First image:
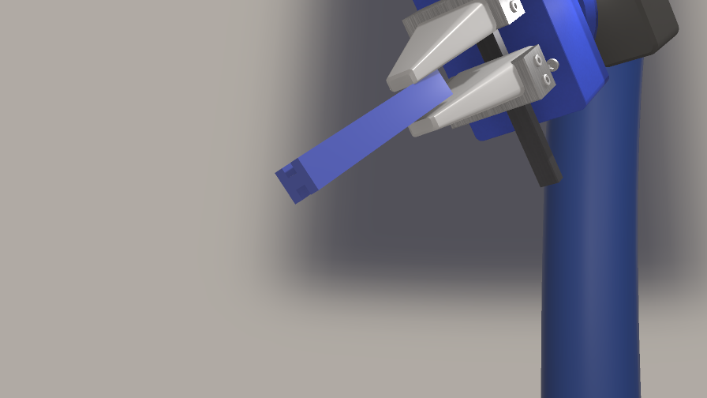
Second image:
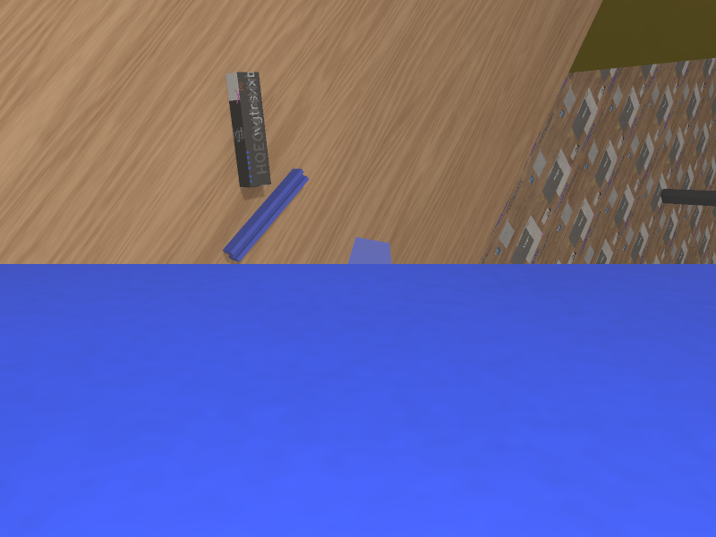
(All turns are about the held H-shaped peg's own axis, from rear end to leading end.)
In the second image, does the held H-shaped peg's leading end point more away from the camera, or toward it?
Away

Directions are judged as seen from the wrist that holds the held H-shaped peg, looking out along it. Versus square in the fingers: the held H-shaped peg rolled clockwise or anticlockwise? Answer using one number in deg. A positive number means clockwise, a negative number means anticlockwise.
10.3

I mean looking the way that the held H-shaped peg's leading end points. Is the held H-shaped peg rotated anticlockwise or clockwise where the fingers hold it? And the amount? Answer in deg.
Clockwise, 10.3°

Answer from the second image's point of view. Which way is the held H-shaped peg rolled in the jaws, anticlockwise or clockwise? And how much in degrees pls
Clockwise, 10.3°
